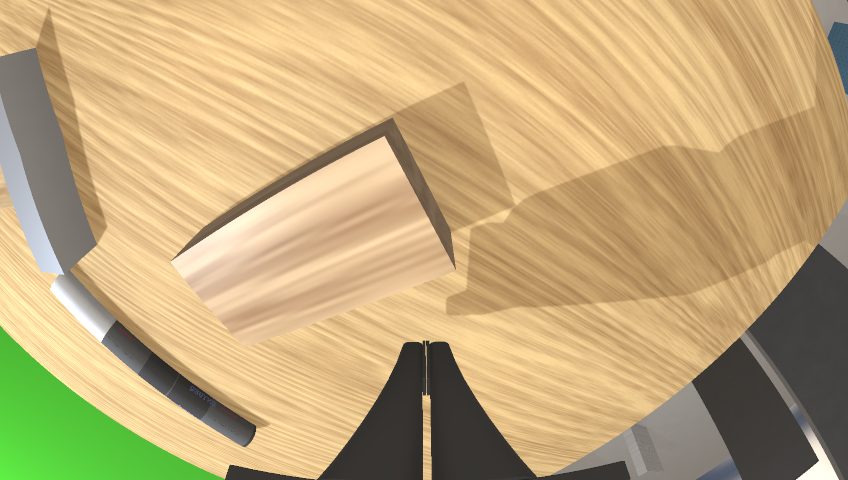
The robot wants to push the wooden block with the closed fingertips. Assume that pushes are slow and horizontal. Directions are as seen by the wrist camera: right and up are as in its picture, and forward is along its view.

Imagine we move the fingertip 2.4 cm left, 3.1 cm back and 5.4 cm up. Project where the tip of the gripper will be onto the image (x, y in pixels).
(329, 169)

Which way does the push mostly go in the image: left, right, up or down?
up

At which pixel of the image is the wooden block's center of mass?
(304, 246)

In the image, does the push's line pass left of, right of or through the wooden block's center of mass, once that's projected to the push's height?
Right of it

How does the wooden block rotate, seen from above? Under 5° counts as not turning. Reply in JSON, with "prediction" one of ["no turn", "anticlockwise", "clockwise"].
{"prediction": "anticlockwise"}

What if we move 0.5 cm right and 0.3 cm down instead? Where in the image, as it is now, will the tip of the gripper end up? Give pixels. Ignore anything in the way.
(439, 356)

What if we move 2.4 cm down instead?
(425, 412)

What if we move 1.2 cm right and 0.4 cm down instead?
(460, 358)

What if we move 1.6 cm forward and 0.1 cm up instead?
(425, 334)

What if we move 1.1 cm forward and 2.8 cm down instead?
(425, 408)
